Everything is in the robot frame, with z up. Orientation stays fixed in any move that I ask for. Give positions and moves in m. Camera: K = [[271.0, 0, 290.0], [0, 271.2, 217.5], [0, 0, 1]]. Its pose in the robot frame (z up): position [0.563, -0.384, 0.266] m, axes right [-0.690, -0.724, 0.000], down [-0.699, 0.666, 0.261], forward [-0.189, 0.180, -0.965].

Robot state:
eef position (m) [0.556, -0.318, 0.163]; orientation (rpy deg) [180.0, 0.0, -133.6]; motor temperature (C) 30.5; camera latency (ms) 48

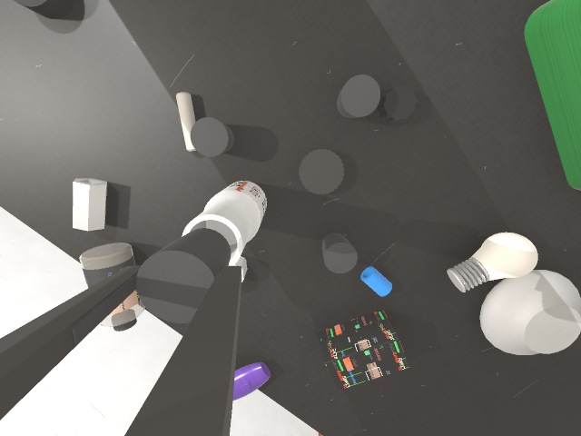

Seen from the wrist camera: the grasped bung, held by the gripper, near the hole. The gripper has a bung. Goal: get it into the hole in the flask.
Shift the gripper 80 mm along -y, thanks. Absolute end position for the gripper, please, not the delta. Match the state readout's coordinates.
[0.556, -0.398, 0.163]
